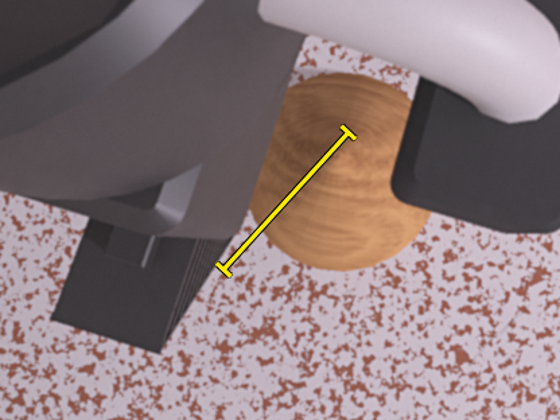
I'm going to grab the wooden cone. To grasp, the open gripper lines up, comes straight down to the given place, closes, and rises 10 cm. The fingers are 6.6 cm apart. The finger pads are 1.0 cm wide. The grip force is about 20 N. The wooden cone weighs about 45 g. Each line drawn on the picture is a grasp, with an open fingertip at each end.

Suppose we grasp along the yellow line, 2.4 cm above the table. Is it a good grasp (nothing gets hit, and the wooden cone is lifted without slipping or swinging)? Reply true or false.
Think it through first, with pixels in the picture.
Open fingertips: (223, 269) and (348, 132)
Way in: a finger hits the wooden cone at (358, 136).
Answer: false
